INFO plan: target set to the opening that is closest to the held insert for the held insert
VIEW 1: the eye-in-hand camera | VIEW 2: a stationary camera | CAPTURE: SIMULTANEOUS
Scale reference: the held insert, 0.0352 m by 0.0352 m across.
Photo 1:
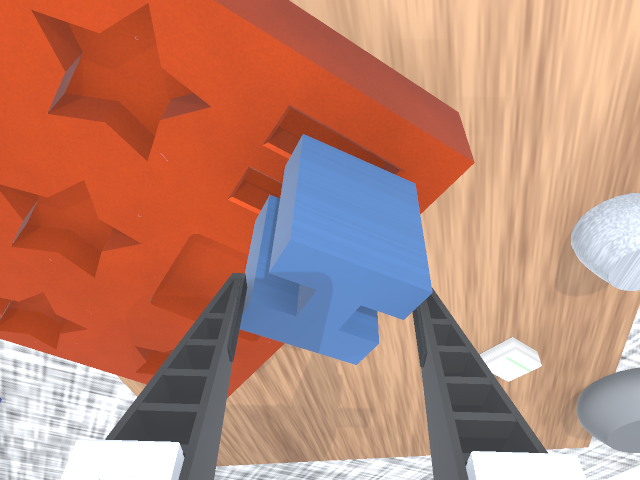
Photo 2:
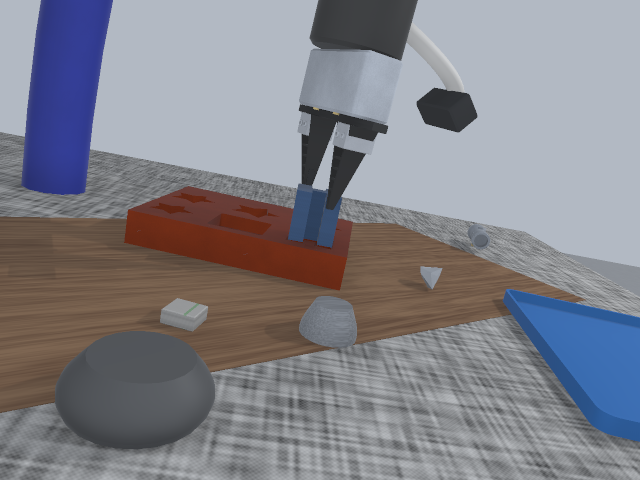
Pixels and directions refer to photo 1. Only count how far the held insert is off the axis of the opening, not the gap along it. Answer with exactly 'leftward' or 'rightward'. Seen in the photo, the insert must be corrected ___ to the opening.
leftward

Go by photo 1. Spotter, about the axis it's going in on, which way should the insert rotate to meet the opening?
Clockwise

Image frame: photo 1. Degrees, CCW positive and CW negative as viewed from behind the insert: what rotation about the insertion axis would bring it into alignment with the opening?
-6°

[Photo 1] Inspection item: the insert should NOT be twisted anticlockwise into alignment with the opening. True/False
True

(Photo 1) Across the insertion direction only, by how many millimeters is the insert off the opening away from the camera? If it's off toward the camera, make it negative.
+4.1 mm

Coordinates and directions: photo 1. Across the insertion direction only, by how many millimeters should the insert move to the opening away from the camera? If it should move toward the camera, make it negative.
-4.1 mm

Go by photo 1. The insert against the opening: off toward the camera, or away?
away

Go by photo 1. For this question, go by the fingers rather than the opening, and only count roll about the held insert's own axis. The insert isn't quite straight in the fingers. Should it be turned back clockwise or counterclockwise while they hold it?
It should be turned back counterclockwise, 26 degrees.

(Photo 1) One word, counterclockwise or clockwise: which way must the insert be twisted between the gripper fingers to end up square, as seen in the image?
counterclockwise

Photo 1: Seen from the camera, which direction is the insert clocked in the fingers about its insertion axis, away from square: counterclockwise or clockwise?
clockwise
